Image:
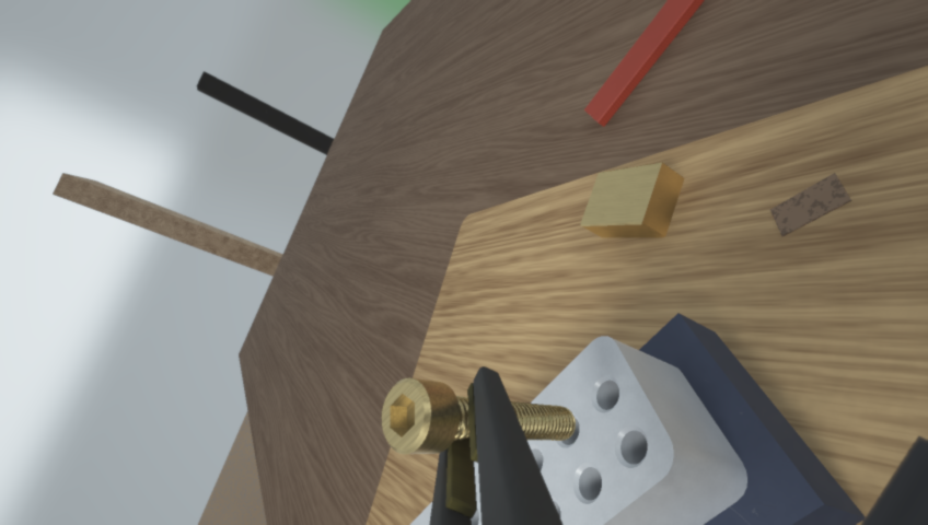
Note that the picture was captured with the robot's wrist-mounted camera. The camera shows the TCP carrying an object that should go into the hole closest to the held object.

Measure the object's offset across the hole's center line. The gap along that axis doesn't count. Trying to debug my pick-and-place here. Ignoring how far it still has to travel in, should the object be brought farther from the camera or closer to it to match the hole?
Closer

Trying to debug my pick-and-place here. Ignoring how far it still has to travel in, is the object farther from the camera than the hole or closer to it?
Farther

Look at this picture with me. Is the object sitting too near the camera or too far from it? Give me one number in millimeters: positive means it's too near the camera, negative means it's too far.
-0.7 mm

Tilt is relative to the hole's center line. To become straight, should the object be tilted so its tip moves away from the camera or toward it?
It should be tilted so its tip moves toward the camera.

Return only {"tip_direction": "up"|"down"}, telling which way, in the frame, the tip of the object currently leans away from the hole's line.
{"tip_direction": "up"}

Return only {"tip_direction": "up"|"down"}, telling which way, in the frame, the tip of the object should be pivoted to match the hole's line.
{"tip_direction": "down"}

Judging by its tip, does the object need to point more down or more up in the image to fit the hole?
down
